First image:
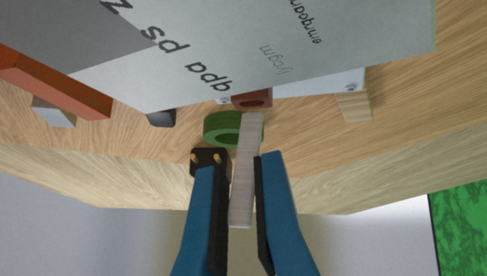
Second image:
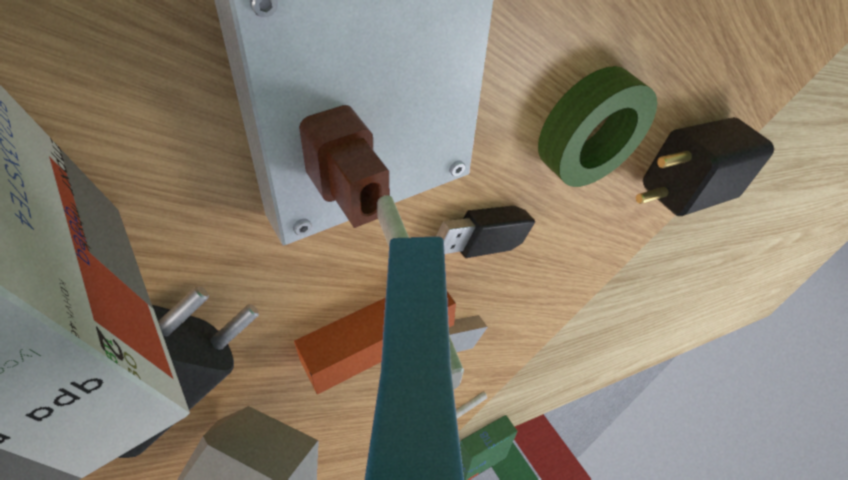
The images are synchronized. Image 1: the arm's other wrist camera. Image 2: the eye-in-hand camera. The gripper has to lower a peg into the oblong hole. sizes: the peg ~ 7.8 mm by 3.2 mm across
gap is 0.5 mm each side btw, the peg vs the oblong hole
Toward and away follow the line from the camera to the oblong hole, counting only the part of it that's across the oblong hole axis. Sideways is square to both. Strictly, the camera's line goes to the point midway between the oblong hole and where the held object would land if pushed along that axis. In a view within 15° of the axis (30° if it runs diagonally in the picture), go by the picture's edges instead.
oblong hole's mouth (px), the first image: [251, 103]
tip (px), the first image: [253, 113]
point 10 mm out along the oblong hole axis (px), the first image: [251, 130]
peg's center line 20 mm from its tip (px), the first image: [246, 165]
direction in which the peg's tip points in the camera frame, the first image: [0.12, -0.87, 0.47]
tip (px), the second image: [384, 206]
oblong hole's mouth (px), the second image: [370, 199]
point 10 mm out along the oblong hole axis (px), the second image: [394, 232]
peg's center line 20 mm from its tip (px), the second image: [415, 285]
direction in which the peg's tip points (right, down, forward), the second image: [-0.33, -0.76, 0.56]
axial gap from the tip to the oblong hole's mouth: 3.1 mm
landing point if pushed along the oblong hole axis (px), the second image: [377, 197]
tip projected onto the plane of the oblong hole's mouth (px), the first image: [253, 105]
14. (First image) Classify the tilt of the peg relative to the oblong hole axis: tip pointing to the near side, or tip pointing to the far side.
far side
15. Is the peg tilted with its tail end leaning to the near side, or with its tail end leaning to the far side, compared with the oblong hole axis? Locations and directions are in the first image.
near side
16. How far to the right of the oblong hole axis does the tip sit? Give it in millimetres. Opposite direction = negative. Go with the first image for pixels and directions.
0.4
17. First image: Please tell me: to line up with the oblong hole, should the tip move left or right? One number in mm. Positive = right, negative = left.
-0.4
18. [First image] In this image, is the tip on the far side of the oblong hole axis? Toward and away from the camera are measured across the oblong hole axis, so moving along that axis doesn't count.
yes
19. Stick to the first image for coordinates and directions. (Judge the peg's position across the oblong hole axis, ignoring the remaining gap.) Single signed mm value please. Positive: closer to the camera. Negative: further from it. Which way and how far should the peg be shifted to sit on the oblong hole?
1.4
